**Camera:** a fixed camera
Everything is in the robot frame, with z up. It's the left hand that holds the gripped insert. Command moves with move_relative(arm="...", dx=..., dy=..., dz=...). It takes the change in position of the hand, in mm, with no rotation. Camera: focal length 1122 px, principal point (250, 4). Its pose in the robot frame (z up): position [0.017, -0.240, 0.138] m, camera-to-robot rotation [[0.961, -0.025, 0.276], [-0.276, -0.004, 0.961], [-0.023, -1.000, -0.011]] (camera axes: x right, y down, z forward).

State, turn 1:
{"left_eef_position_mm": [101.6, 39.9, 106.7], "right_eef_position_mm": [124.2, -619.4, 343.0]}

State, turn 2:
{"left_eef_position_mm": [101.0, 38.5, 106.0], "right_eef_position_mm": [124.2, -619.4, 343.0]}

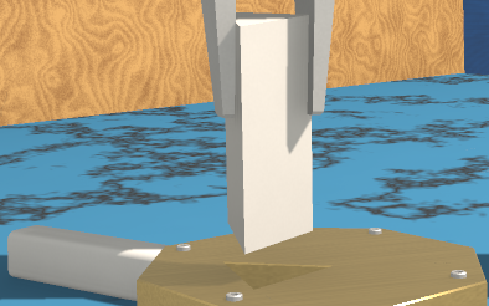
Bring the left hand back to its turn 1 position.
move_relative(arm="left", dx=0.6, dy=1.4, dz=0.7)

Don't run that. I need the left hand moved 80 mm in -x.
move_relative(arm="left", dx=-80.0, dy=0.0, dz=0.0)
